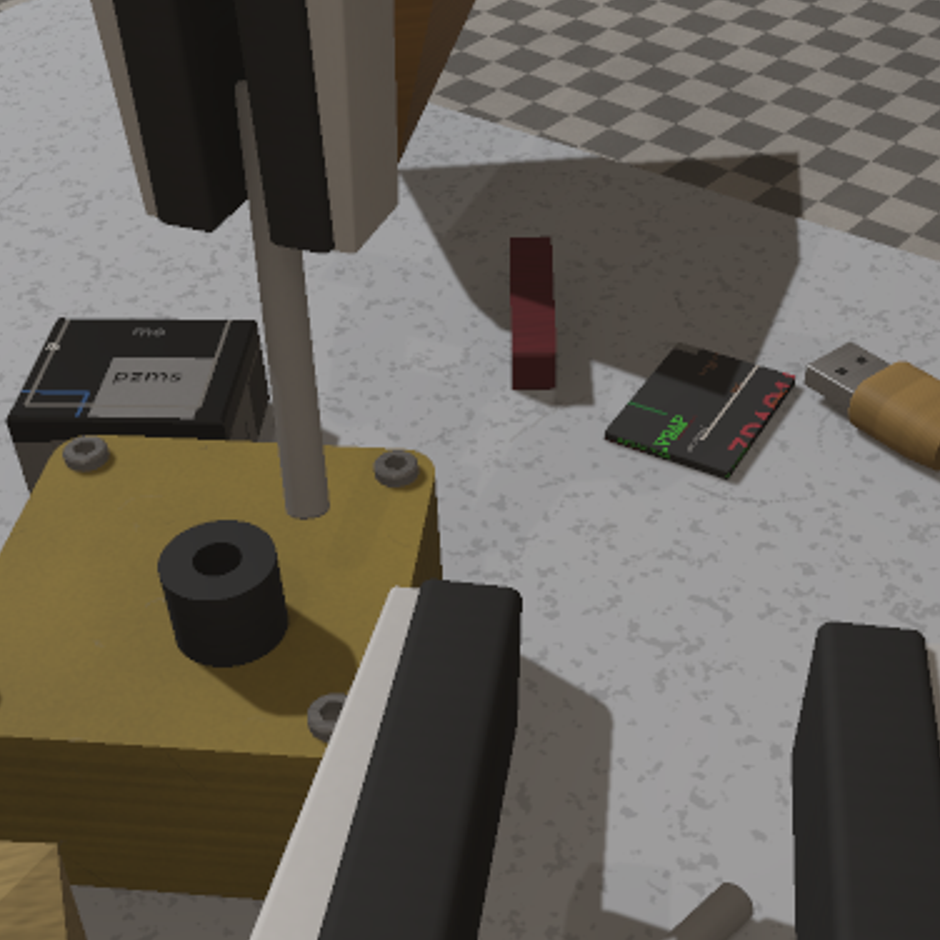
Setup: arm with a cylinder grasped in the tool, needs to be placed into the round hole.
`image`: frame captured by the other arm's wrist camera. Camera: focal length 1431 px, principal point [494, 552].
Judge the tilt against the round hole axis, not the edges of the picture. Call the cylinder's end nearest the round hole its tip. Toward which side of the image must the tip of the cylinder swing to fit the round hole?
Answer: Right
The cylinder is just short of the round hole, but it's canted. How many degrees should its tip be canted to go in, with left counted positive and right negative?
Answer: -3°
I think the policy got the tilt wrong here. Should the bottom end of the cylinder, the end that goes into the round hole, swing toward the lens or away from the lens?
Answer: away
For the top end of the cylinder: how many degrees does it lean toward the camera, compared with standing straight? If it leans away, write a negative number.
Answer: -21°
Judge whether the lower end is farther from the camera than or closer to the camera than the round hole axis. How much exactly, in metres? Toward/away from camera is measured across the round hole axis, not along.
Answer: farther, 0.0027 m
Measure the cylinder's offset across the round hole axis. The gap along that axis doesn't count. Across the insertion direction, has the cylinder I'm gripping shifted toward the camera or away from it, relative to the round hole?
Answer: It has shifted away from the camera.
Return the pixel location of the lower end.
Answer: [308, 513]
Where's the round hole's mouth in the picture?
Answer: [217, 559]
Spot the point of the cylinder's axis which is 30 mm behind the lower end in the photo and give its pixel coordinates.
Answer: [280, 271]
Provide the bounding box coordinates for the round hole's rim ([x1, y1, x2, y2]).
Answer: [192, 542, 242, 576]
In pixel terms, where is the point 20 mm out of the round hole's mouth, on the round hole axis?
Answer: [188, 429]
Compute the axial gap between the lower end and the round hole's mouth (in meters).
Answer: 0.0024 m
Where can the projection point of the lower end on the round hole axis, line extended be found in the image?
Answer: [214, 544]
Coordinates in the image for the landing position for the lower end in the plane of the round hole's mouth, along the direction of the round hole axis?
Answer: [310, 527]
